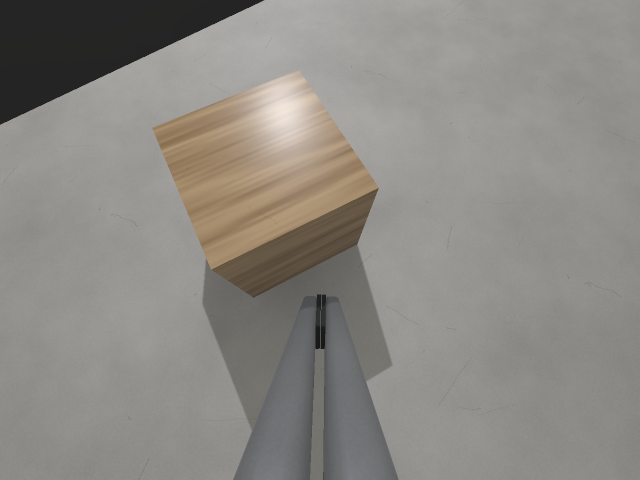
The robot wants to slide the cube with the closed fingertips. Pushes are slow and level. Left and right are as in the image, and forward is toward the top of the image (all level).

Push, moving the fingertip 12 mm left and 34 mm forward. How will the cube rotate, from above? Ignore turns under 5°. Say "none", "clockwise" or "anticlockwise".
none

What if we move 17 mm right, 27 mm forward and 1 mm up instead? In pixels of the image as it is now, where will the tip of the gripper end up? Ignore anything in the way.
[358, 243]

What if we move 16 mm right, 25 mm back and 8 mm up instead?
[366, 373]
